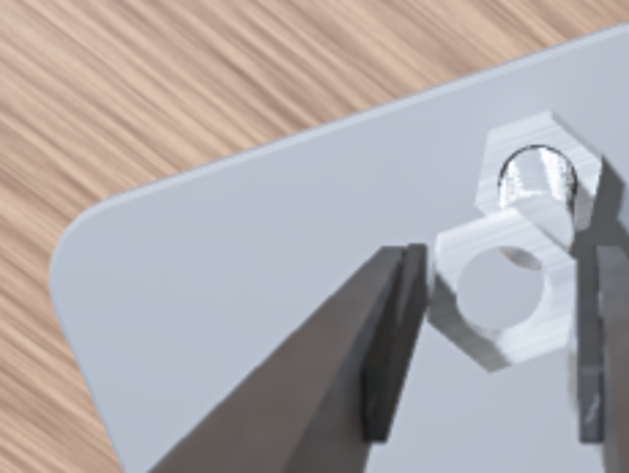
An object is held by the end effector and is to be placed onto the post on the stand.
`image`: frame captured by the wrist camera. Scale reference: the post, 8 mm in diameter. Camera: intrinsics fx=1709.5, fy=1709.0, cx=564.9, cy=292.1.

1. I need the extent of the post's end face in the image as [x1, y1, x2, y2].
[494, 192, 573, 269]
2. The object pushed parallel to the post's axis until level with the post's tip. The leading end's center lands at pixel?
(500, 268)
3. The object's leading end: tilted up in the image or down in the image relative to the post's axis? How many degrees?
7.3 deg down
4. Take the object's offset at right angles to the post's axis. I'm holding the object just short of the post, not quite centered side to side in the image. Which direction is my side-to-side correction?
Rightward.
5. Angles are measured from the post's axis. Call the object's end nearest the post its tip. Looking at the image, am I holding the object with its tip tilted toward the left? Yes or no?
Yes
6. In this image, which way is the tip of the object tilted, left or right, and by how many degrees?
Left, 7.3 degrees
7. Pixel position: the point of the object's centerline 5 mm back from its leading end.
(502, 291)
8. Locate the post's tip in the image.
(534, 231)
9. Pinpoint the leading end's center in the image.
(497, 284)
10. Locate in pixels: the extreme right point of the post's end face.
(573, 231)
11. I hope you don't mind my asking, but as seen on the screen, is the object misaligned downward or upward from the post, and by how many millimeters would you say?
Downward, 3.8 mm
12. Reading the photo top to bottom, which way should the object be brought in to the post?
Toward the top
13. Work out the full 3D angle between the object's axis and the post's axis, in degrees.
10.3
